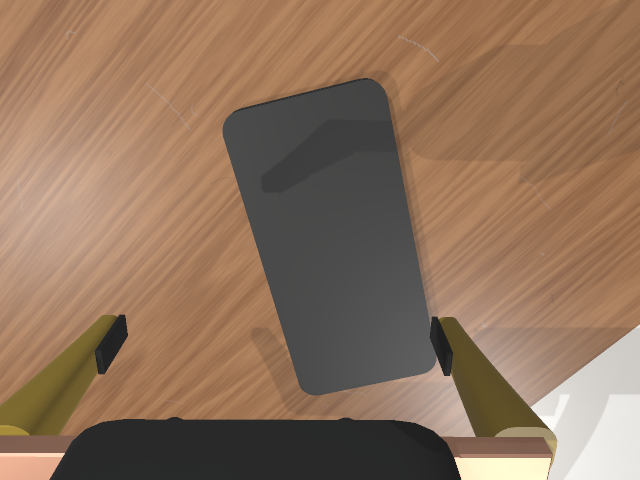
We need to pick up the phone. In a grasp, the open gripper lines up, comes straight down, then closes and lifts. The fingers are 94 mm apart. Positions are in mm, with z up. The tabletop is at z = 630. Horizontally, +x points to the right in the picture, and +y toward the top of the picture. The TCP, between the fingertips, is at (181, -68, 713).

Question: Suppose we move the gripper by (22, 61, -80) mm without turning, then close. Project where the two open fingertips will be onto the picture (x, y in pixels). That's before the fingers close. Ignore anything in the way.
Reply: (225, 92) and (455, 94)

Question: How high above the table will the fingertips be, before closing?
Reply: 3 mm

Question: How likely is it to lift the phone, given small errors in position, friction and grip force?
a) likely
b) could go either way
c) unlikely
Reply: c

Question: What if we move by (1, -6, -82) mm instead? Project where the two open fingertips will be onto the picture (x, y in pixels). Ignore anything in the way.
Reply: (189, 244) and (395, 245)

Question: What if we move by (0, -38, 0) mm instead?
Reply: (141, 423) and (421, 424)

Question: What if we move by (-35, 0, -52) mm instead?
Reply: (82, 258) and (317, 260)

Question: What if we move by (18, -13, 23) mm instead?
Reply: (170, 407) and (506, 408)

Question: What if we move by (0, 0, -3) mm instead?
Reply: (130, 319) and (428, 321)

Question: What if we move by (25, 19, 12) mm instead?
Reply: (195, 286) and (533, 288)

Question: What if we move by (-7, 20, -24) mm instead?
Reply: (122, 235) and (399, 237)

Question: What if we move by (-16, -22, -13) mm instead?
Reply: (101, 361) and (373, 362)
